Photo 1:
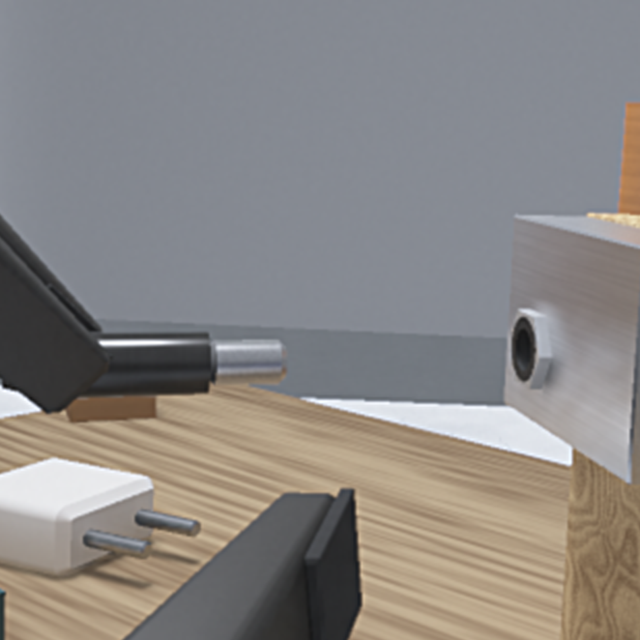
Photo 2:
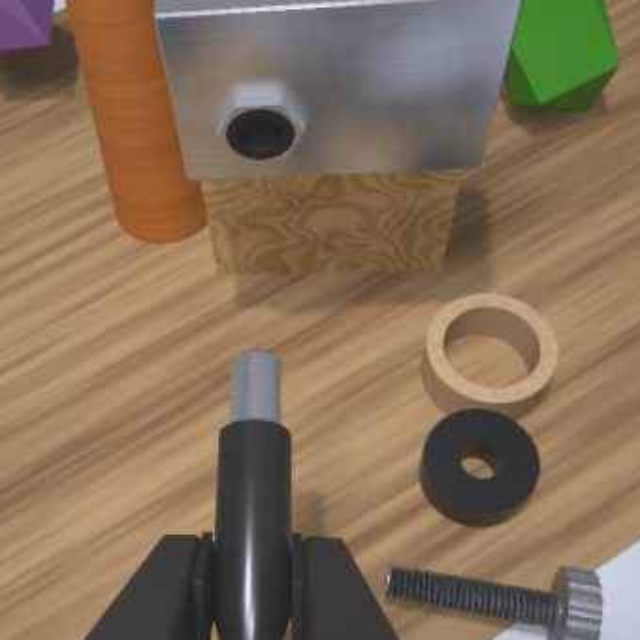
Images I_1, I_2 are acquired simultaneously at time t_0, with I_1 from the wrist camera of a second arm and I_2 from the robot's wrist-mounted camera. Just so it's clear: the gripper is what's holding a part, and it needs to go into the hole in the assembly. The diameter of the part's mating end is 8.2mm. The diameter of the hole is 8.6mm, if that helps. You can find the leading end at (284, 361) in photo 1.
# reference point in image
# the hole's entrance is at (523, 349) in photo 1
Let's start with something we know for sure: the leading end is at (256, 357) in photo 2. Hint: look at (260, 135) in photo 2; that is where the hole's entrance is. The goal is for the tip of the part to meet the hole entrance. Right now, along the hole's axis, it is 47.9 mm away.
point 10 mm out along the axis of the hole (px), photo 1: (476, 349)
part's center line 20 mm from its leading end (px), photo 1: (172, 363)
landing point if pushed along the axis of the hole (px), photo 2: (261, 141)
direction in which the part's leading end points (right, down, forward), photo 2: [0.04, -0.88, 0.47]
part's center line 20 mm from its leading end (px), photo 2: (254, 471)
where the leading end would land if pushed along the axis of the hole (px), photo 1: (523, 357)
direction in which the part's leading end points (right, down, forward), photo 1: [0.92, 0.01, 0.38]
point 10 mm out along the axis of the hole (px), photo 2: (259, 175)
